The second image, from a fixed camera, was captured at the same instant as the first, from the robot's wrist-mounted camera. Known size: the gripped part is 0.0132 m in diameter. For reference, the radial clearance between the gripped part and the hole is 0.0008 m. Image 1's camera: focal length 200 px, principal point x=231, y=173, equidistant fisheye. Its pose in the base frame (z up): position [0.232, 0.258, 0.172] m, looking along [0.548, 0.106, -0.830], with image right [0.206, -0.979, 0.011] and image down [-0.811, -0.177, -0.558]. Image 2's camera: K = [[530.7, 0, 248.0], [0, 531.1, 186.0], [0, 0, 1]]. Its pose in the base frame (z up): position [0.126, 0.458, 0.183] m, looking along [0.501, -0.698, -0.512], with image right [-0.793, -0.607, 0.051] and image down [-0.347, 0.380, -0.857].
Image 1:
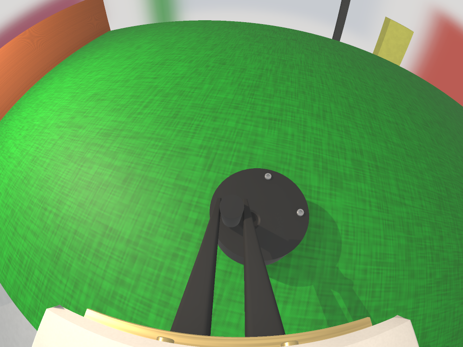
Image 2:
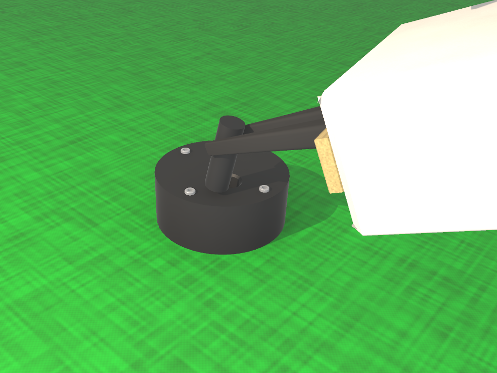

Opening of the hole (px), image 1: x=248, y=219
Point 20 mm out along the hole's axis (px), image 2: x=228, y=148
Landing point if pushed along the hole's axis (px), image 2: x=216, y=191
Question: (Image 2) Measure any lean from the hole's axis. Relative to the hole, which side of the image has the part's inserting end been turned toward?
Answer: Left
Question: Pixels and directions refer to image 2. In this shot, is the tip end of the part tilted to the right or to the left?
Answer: It's tilted to the left.
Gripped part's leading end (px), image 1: x=231, y=218
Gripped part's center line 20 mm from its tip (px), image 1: x=231, y=213
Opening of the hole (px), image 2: x=227, y=180
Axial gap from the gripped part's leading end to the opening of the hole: 3.9 mm
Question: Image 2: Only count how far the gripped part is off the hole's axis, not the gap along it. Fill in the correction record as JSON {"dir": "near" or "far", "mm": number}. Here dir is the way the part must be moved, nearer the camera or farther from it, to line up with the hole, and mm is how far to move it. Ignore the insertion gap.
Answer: {"dir": "far", "mm": 11.9}
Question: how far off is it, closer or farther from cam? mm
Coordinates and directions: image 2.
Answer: closer, 11.9 mm
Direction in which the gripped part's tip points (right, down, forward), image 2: [-0.23, 0.79, 0.57]
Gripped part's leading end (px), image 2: x=216, y=185
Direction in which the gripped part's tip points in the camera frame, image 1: [-0.01, 0.38, 0.93]
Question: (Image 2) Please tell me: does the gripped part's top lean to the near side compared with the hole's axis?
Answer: Yes
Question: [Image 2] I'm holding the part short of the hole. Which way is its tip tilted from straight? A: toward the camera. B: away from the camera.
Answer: B
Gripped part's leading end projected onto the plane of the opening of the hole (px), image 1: x=231, y=220
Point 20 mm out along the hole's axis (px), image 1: x=251, y=209
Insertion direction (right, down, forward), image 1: [-0.01, 0.56, 0.83]
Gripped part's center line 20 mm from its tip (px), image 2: x=224, y=154
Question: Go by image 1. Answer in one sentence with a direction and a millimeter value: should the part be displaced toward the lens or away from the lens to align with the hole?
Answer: It should be displaced 2.3 mm away from the lens.
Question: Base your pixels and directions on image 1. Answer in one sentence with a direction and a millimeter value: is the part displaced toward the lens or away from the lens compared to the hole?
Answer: It is displaced 2.3 mm toward the lens.
